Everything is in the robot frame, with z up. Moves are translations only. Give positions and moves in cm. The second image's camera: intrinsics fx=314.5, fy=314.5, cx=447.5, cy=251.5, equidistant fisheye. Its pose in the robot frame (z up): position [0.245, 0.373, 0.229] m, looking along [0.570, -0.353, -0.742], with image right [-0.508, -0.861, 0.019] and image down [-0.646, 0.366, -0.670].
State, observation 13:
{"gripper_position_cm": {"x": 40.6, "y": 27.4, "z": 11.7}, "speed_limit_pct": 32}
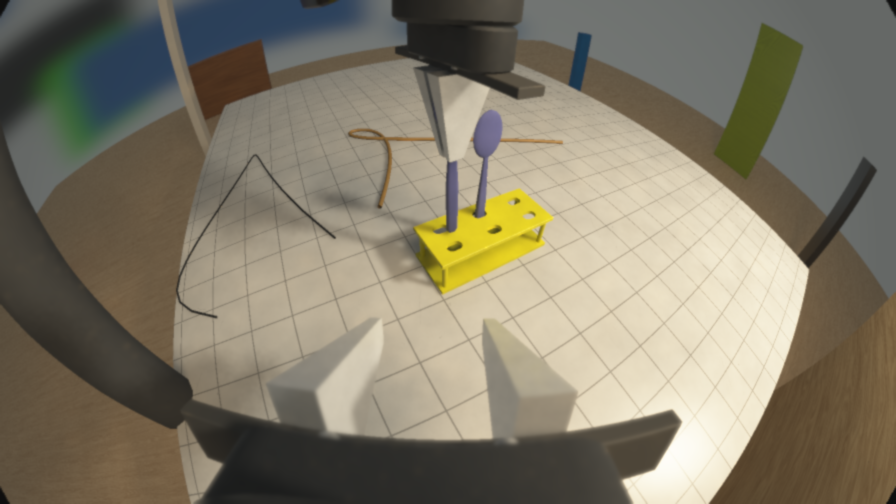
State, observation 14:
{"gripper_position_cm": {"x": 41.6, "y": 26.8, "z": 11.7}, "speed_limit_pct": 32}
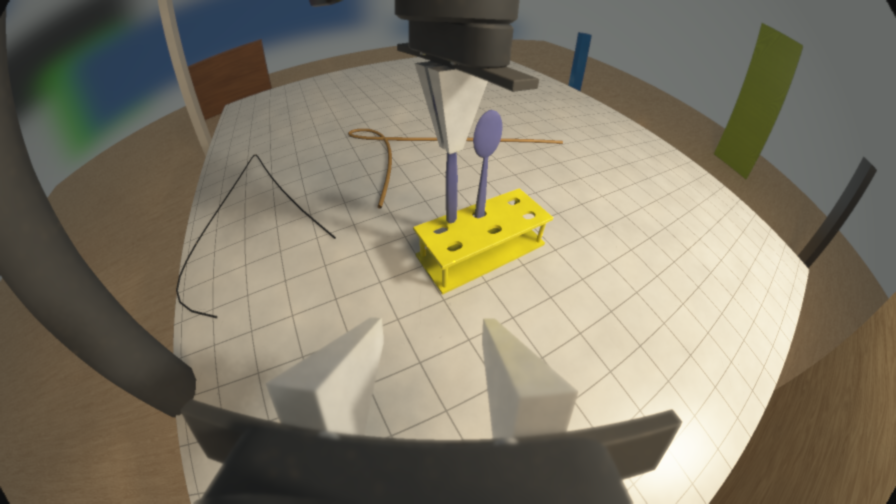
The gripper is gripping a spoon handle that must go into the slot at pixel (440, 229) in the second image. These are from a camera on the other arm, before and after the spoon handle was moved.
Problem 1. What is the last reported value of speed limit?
32%
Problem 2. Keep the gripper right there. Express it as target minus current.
{"x": 0.0, "y": 0.0, "z": 0.0}
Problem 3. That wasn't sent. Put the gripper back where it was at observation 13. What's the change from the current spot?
{"x": -1.0, "y": 0.6, "z": 0.0}
